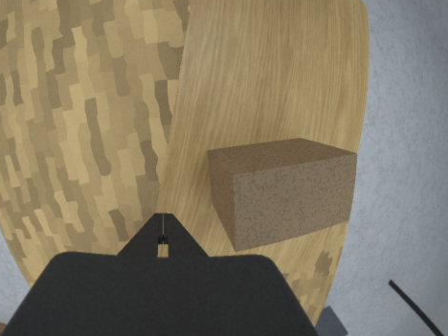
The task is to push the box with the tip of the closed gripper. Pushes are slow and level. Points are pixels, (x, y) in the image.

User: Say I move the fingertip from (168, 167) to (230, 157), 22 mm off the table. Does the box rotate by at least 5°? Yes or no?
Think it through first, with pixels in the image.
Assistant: In the image, it goes mostly right.
The center of mass is at (277, 183). Projected to the push's height, it's at (267, 175).
The push's line passes above the center of mass.
Pushing right, above the center of mass, turns it clockwise.
Answer: Yes
